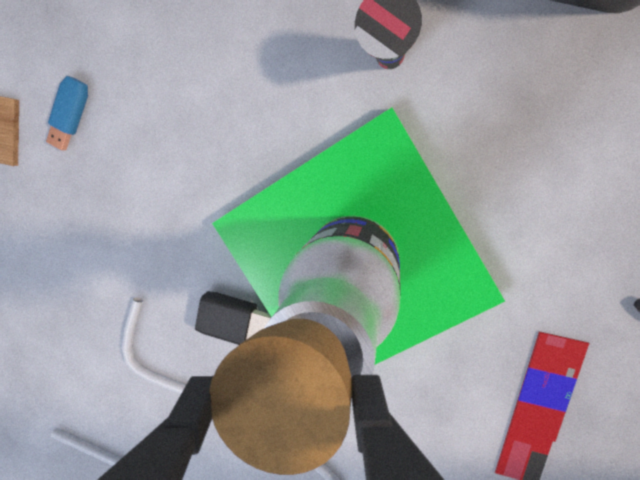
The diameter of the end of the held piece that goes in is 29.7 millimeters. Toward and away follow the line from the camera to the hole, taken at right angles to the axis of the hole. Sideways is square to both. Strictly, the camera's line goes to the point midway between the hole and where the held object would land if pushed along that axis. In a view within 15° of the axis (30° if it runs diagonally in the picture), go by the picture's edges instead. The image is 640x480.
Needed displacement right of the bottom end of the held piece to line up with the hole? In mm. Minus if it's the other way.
3.0
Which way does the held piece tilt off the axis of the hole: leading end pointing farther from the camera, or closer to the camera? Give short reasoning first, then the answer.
Leading end at (301, 362)
20 mm back along its center line: (283, 397)
If it were straight, that would be at (283, 404)
The difference has a component of 6.2 px closer to the camera
At about 3.88 px/mm, that's 6.2 / 3.88 = 1.6 mm
Its rear end leans asin(1.6 / 20) = 5° that way, so its leading end points farther from the camera
So: Farther
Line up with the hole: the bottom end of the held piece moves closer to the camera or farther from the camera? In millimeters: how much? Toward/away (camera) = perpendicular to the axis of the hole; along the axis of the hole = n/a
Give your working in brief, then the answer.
Leading end at (301, 362), hole at (315, 357)
Gap along the axis ≈ 18.7 mm
Pushed straight in, it lands at (314, 334)
Its miss has a component of 20.7 px closer to the camera
Scale that way ≈ 2.92 px/mm
Offset = 20.7 / 2.92 = 7.1 mm
So: Farther, 7.1 mm
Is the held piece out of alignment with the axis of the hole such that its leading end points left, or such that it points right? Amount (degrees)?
Right, 2 deg
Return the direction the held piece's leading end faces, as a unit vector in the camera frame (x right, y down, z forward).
[0.17, -0.12, 0.98]
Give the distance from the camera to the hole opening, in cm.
14.4 cm
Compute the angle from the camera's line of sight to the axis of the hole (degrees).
28 deg
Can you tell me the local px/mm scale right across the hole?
3.2
